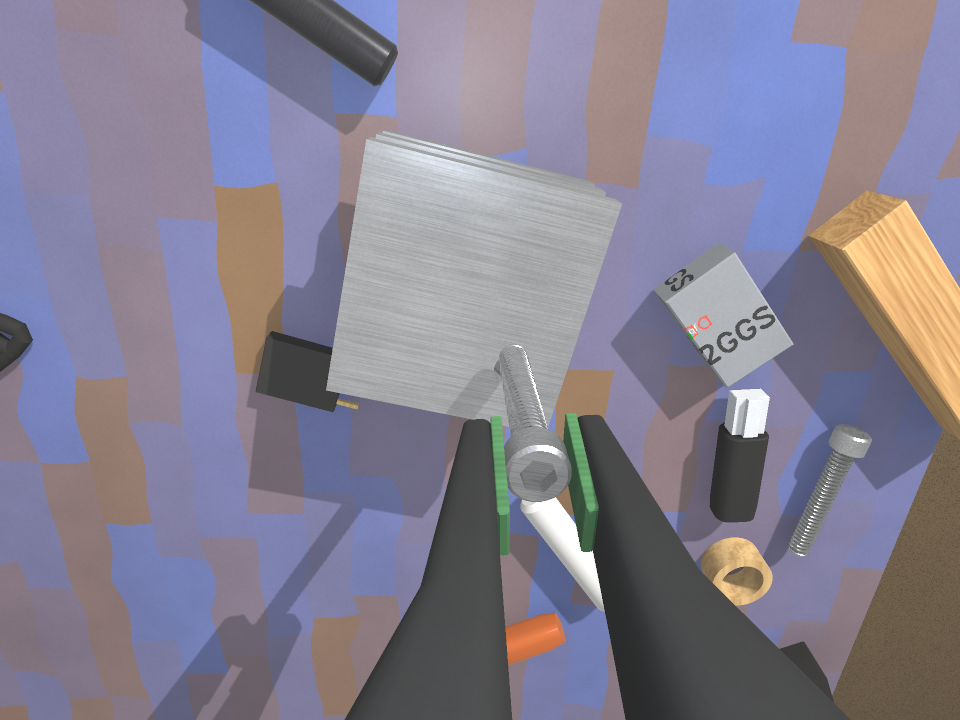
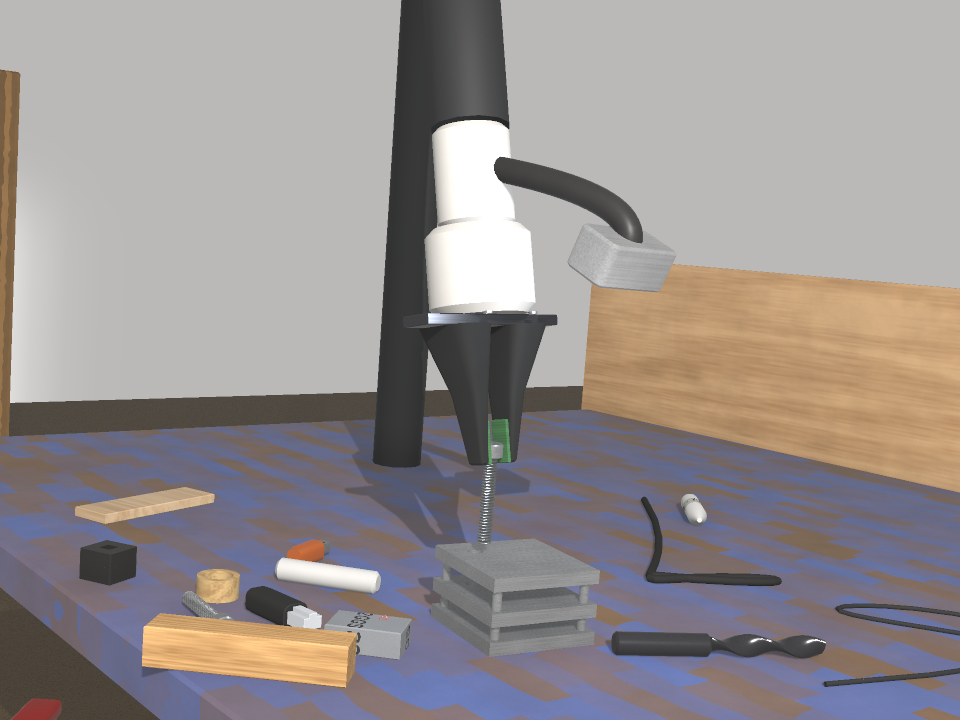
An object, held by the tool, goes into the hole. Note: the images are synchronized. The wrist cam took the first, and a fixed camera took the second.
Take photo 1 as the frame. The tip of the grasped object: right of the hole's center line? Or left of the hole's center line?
Right
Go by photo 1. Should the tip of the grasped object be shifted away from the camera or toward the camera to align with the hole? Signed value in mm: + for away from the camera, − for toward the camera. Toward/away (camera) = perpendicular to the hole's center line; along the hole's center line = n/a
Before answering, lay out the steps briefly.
Photo 1: tip at (513, 357), hole at (509, 370)
Photo 2: tip at (484, 542), hole at (475, 551)
Let g be the gap along the axis, d the offset away from photo 1's camera, and s the offset to the right in photo 1
s ≈ 1.6 mm
In photo 1 it looks -3.2 mm out along the axis: 0.43 g + 0.9 d - 0.01 s = -3.2
In photo 2 it looks 5.1 mm out along the axis: 0.97 g + 0.15 d - 0.21 s = 5.1
Solving: g = 6.6 mm, d = -6.7 mm
=> 6.7
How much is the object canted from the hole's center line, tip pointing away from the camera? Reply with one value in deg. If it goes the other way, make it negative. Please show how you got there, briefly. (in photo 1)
If it were straight, the object would be seen about 24° from end-on
It's seen about 23° from end-on
Its back end leans 24 - 23 = 1° toward the camera, so its tip points away from the camera
=> 1
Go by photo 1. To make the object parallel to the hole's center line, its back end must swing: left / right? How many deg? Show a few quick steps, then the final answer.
Tip at (513, 357)
50 mm back along its center line: (535, 459)
If it were straight, that would be at (534, 462)
The difference has a component of 1.5 px right
At about 5.25 px/mm, that's 1.5 / 5.25 = 0.3 mm
Its back end leans asin(0.3 / 50) = 0° that way
=> 0°
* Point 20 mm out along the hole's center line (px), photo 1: (515, 403)
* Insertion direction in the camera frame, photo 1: [-0.03, -0.41, 0.91]
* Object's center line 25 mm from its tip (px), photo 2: (487, 498)
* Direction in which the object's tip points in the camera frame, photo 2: [-0.08, 0.99, 0.12]
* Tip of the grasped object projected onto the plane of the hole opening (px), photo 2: (483, 554)
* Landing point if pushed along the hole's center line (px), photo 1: (511, 347)
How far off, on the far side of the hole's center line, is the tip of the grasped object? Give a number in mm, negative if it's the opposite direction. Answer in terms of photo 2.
-5.2
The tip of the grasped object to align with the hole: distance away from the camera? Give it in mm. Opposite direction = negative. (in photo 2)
5.2
